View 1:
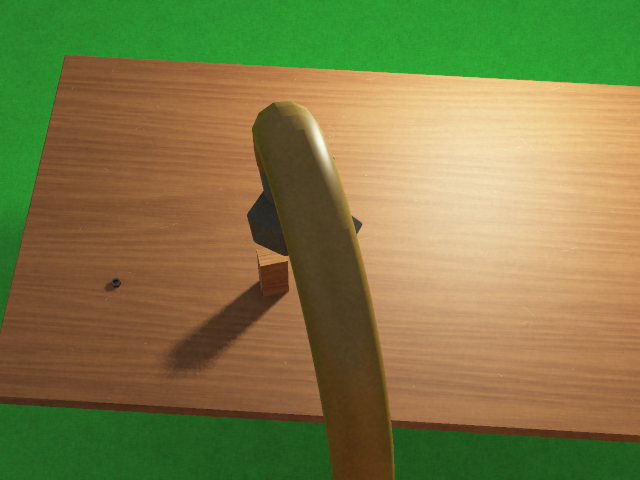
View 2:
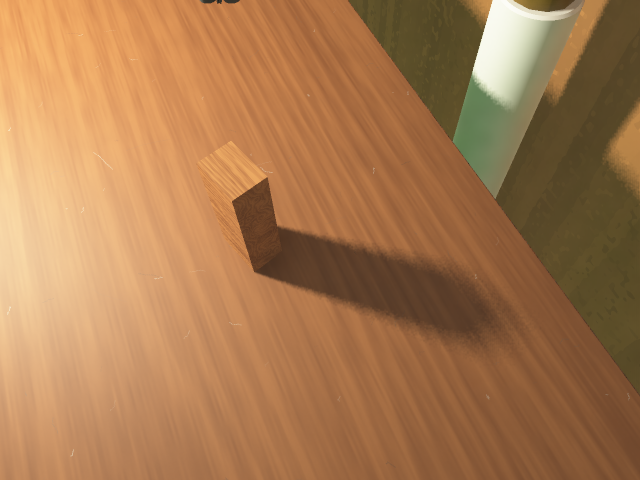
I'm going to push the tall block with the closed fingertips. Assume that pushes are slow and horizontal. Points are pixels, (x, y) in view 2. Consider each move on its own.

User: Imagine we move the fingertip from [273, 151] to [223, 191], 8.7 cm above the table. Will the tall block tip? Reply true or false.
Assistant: true

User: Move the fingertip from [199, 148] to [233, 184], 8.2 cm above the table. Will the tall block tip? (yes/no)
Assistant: yes
